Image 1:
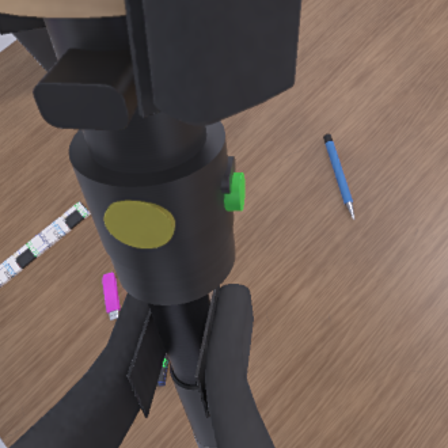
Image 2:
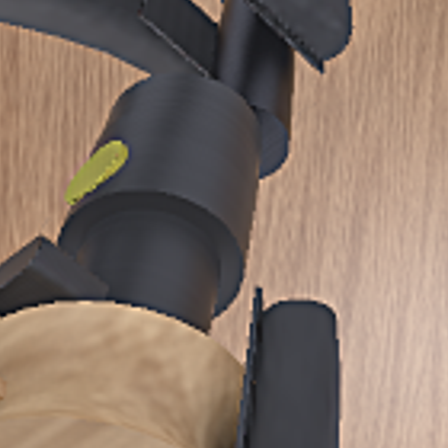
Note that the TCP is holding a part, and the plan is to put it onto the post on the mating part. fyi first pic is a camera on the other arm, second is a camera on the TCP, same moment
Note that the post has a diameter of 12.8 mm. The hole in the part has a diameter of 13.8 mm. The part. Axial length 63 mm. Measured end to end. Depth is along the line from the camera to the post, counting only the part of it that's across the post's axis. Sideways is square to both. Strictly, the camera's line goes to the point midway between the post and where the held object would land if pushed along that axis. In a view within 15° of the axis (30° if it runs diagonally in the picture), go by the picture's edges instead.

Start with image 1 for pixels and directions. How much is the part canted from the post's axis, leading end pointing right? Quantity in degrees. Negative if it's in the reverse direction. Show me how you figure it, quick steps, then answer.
Leading end at [177, 258]
30 mm back along its center line: [144, 116]
If it were straight, that would be at [136, 114]
The difference has a component of 6.5 px right
At about 7.51 px/mm, that's 6.5 / 7.51 = 0.9 mm
Its back end leans asin(0.9 / 30) = 2° that way, so its leading end points left
=> -2
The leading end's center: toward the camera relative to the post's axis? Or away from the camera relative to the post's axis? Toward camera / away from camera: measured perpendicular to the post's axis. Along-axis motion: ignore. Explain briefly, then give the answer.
Image 1: leading end at [177, 258], post at [160, 236]
Image 2: leading end at [185, 137], post at [243, 143]
Let g be the gap along the axis, d the offset away from image 1's camera, and s the offset to the right in image 1
s ≈ 1.9 mm
In image 1 it looks -4.7 mm out along the axis: 0.73 g + 0.68 d - 0.01 s = -4.7
In image 2 it looks -7.8 mm across the axis (right is positive): 0.96 d - 0.27 s = -7.8
Solving: g = 0.7 mm, d = -7.6 mm
=> toward
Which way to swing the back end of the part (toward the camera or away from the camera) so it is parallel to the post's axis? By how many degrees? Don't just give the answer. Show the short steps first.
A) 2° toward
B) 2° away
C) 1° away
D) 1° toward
Leading end at [177, 258]
30 mm back along its center line: [144, 116]
If it were straight, that would be at [136, 114]
The difference has a component of 3.0 px toward the camera
At about 3.62 px/mm, that's 3.0 / 3.62 = 0.8 mm
Its back end leans asin(0.8 / 30) = 2° that way, so its leading end points away from the camera
=> B
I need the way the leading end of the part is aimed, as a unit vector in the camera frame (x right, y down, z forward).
[-0.04, 0.74, 0.67]
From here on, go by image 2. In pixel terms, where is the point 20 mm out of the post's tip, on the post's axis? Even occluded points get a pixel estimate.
[231, 234]
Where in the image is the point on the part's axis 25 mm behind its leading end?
[152, 257]
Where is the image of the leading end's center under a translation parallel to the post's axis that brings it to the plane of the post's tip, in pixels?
[186, 135]
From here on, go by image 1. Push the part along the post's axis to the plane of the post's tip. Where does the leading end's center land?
[178, 260]
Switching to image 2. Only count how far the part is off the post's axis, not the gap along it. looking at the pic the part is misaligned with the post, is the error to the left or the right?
to the left
